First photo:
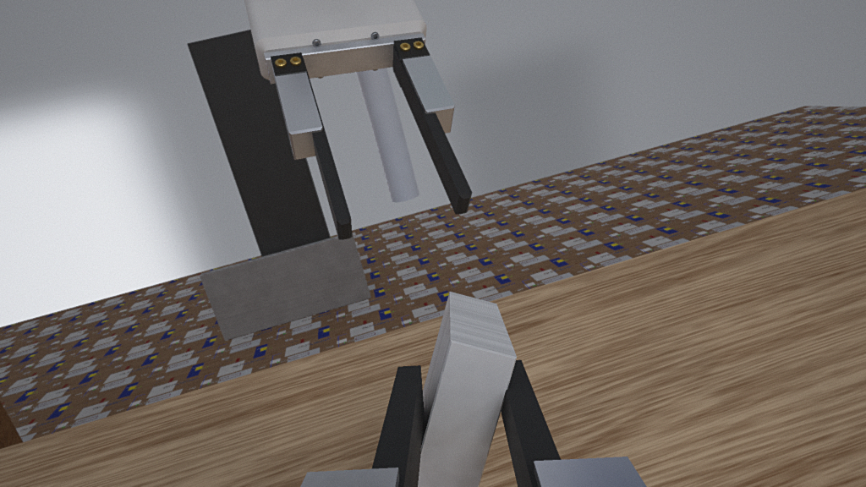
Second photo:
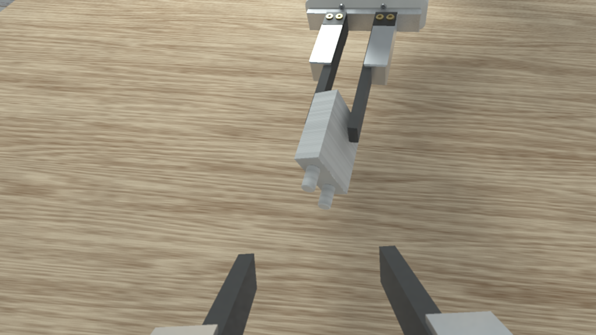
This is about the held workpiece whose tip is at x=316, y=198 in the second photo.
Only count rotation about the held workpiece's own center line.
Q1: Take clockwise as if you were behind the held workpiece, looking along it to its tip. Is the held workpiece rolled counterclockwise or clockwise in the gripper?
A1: Clockwise
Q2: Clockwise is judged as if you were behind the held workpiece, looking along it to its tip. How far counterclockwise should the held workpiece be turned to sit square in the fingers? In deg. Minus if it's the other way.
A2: 18
